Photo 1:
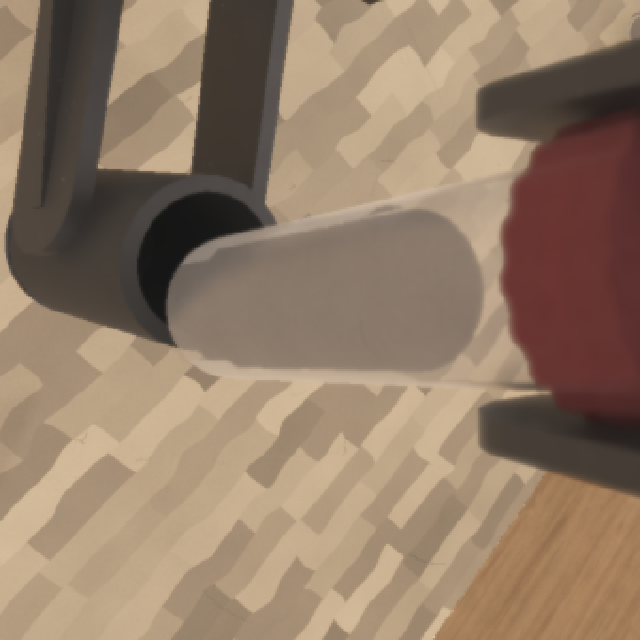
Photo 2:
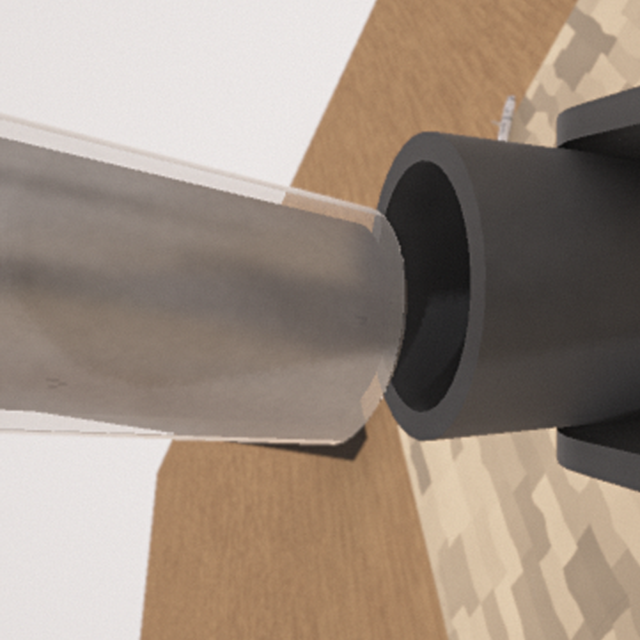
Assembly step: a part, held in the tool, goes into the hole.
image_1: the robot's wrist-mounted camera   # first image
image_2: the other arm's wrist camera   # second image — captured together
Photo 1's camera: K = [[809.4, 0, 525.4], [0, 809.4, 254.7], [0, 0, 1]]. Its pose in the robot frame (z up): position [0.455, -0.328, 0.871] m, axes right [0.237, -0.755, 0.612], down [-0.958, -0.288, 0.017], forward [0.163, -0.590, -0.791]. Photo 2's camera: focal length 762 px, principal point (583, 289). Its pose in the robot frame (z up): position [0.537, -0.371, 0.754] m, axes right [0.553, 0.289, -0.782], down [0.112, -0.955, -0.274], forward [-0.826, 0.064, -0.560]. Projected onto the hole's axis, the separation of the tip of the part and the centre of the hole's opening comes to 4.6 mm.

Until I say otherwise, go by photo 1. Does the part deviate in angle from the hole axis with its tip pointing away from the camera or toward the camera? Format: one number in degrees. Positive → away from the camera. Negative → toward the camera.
+9
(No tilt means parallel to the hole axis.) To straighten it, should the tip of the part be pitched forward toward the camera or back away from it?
The tip should be pitched forward toward the camera.
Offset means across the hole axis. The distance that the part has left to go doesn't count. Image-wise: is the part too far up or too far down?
Too far down
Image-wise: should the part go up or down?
Up
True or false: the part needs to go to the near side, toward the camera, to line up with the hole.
True
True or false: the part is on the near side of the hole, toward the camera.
False
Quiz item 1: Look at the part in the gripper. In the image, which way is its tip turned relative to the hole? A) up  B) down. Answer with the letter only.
B
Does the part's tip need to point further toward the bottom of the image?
No
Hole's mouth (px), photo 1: (208, 263)
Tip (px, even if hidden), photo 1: (236, 307)
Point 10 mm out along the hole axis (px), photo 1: (241, 269)
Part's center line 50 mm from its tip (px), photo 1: (408, 290)
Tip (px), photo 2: (351, 324)
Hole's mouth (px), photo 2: (416, 286)
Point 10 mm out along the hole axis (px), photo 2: (315, 284)
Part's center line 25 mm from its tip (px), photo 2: (72, 284)
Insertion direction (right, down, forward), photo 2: [0.83, 0.01, 0.56]
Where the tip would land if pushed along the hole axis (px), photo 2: (393, 323)
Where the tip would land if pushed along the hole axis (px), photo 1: (221, 303)
